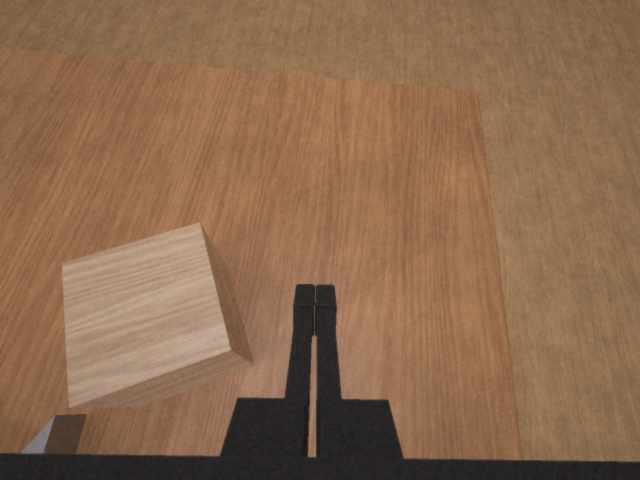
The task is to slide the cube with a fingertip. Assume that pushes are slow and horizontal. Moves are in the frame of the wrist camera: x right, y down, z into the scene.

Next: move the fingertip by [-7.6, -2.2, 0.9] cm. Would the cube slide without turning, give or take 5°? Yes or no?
No

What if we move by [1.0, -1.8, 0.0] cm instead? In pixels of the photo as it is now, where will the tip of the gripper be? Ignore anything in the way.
[338, 259]

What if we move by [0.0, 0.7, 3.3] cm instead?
[315, 302]

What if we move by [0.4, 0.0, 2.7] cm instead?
[323, 290]
